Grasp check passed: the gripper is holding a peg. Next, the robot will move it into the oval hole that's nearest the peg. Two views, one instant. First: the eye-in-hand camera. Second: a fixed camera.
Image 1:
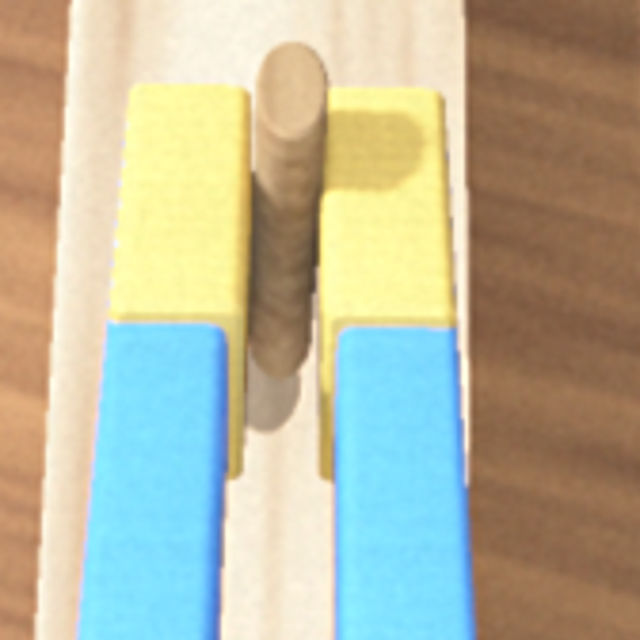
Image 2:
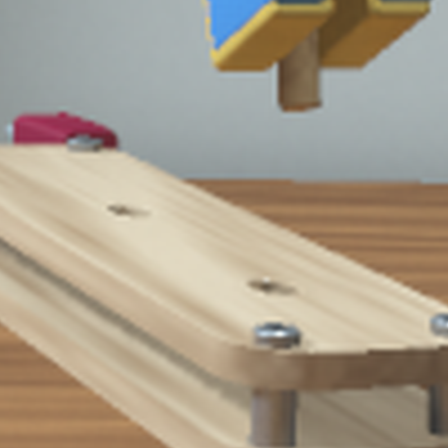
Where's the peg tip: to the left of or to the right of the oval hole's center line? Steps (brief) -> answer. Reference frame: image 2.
Bottom at (300, 108), oval hole at (274, 286)
Gap along the axis ≈ 21.6 mm
Pushed straight in, it lands at (292, 291)
Its miss has a component of 17.9 px right
Scale that way ≈ 8.4 px/mm
Offset = 17.9 / 8.4 = 2.1 mm
Final answer: right
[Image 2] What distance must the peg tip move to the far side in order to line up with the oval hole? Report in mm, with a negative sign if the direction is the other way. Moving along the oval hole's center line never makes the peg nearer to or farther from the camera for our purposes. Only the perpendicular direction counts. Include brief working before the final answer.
Image 2: bottom at (300, 108), oval hole at (274, 286)
Image 1: bottom at (279, 335), oval hole at (266, 378)
Let g be the gap along the axis, d the offset away from image 2's camera, and s the offset to the right in image 2
s ≈ 2.1 mm
In image 2 it looks 20.6 mm out along the axis: 0.98 g + 0.2 d = 20.6
In image 1 it looks 2.9 mm out along the axis: 0.27 g + 0.87 d - 0.41 s = 2.9
Solving: g = 21.5 mm, d = -2.3 mm
Final answer: 2.3
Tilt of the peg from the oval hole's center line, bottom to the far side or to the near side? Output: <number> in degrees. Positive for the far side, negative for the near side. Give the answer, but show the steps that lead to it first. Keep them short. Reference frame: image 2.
If it were straight, the peg would be seen about 82° from end-on
It's seen about 97° from end-on
Its top leans 97 - 82 = 15° to the far side, so its bottom points to the near side
Final answer: -15
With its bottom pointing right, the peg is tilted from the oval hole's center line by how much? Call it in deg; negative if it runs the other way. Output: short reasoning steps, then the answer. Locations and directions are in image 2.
Bottom at (300, 108)
10 mm back along its center line: (296, 24)
If it were straight, that would be at (303, 24)
The difference has a component of 7.7 px left
At about 8.36 px/mm, that's 7.7 / 8.36 = 0.9 mm
Its top leans asin(0.9 / 10) = 5° that way, so its bottom points right
Final answer: 5
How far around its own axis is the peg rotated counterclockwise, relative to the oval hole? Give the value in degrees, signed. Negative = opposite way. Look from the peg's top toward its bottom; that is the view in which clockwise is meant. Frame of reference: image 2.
0
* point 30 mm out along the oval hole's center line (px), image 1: (266, 253)
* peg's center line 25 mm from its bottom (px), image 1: (291, 111)
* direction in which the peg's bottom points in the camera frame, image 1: [-0.05, 0.60, 0.80]
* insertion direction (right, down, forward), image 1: [-0.03, 0.37, 0.93]
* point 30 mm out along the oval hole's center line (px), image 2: (285, 34)
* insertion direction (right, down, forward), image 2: [-0.04, 1.00, -0.04]
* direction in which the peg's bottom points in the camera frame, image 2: [0.05, 0.96, -0.29]
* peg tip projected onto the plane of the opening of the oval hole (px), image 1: (278, 416)
